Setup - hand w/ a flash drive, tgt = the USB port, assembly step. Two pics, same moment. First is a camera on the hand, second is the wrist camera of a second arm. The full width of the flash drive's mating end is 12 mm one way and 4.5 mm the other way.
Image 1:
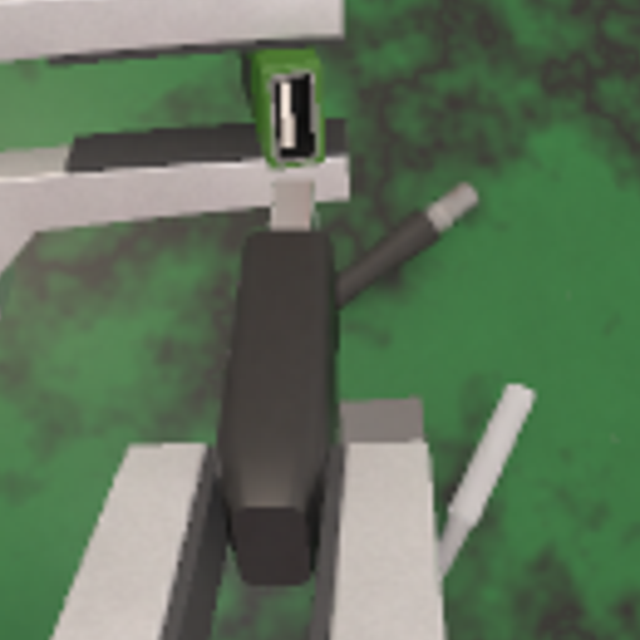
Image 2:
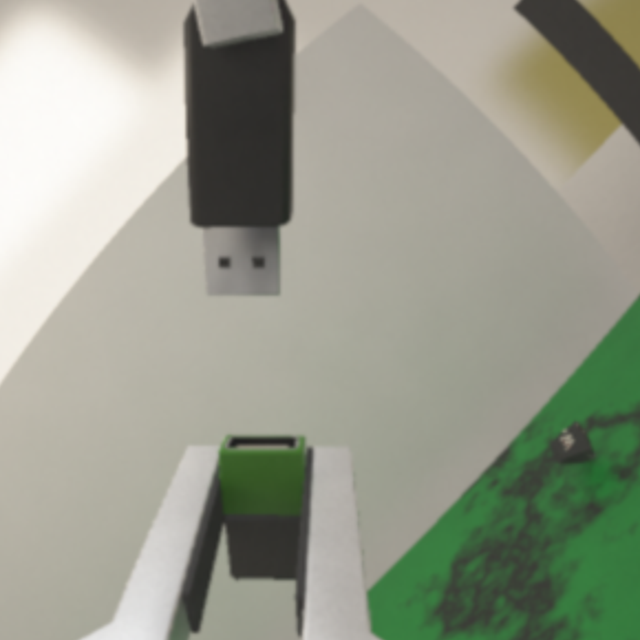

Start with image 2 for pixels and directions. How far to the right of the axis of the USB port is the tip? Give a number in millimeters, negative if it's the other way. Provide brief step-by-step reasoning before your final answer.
Tip at (244,291), USB port at (262,442)
Gap along the axis ≈ 28.6 mm
Pushed straight in, it lands at (252,451)
Its miss has a component of 10.6 px to the left
Scale that way ≈ 5.48 px/mm
Offset = 10.6 / 5.48 = 1.9 mm
So: -1.9
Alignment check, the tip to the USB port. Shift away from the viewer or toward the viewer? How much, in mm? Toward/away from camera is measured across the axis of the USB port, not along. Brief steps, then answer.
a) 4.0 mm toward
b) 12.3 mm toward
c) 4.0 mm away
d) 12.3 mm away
Image 2: tip at (244,291), USB port at (262,442)
Image 1: tip at (297,223), USB port at (294,118)
Let g be the gap along the axis, d the offset away from image 2's camera, and s the offset to the right in image 2
s ≈ -1.9 mm
In image 2 it looks 24.8 mm out along the axis: 0.92 g + 0.38 d = 24.8
In image 1 it looks -3.8 mm across the axis (right is positive): 0.99 d - 0.1 s = -3.8
Solving: g = 28.6 mm, d = -4.0 mm
So: c
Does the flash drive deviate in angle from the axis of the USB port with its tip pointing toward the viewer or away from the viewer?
Away
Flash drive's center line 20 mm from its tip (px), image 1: (288,332)
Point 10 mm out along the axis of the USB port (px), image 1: (306,152)
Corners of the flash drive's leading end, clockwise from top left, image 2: (211,286), (282,286), (280,296), (206,296)
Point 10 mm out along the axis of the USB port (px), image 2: (259,391)
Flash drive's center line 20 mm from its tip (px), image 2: (241,170)
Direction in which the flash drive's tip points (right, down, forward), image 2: [-0.03, 0.80, 0.59]
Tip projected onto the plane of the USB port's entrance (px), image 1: (262,113)
